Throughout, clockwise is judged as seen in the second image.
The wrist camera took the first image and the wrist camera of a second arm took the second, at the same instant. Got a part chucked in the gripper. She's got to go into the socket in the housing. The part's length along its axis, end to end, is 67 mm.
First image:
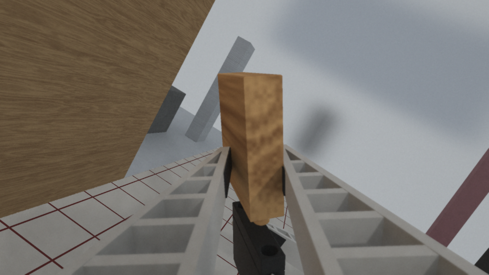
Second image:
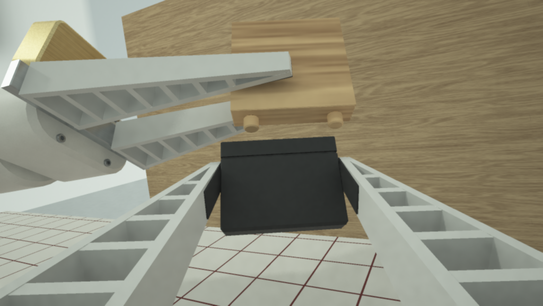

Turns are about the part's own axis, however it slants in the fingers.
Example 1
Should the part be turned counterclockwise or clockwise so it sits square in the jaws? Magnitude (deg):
15 degrees counterclockwise
